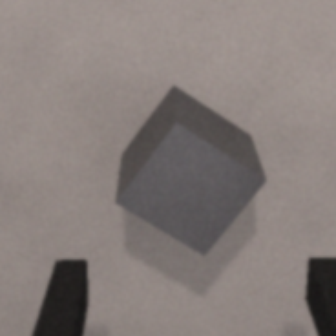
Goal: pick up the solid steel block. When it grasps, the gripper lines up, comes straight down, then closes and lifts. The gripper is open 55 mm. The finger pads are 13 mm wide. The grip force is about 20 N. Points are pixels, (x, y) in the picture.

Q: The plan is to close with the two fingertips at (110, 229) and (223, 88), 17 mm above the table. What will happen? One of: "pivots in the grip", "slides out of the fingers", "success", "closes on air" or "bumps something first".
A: success
